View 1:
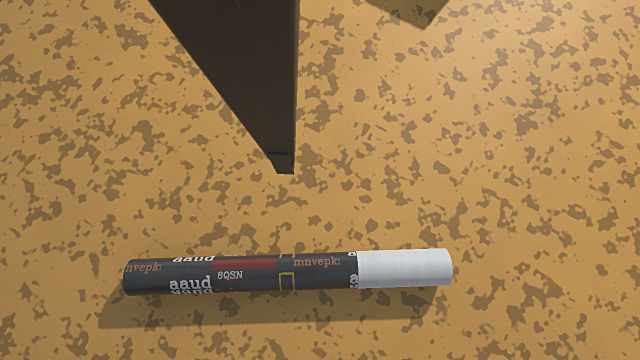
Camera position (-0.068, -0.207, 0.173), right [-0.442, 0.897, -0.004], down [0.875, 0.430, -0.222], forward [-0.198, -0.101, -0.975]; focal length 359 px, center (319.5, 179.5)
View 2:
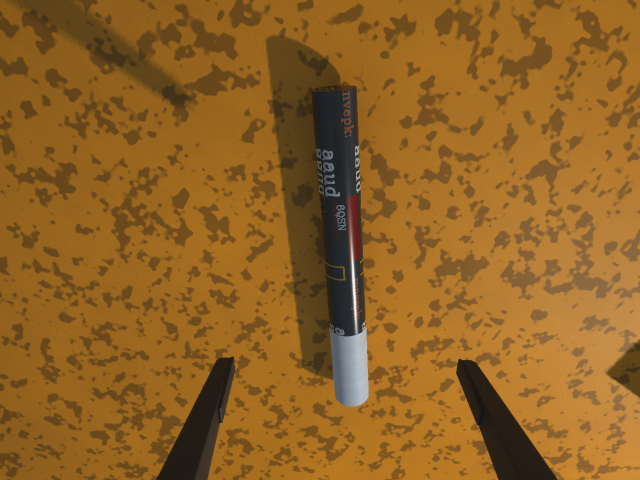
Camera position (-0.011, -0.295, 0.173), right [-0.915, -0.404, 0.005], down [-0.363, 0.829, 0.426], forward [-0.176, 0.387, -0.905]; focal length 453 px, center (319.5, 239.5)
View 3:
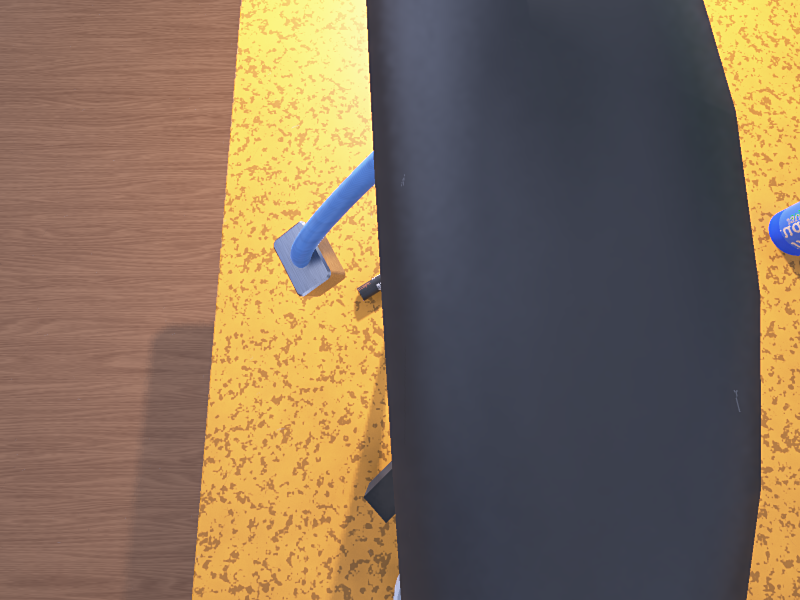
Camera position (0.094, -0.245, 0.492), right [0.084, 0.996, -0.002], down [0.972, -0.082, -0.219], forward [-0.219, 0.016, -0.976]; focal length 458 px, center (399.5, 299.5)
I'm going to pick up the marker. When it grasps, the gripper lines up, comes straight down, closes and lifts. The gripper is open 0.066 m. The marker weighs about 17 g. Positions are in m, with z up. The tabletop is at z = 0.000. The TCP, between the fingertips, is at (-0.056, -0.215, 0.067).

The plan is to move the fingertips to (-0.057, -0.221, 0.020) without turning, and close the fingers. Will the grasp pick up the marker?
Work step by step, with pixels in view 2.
Open fingertips: (264, 270) and (434, 272)
Their height above the table: 0.020 m
Way in: clear.
Between the pads: nothing. They close 0.003 m short of it.
Answer: No.

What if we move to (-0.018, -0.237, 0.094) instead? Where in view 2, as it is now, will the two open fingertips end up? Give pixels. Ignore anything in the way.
(76, 314) and (391, 318)

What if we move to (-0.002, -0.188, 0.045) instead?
(69, 328) and (262, 330)

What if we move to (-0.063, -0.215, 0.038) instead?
(269, 314) and (452, 316)
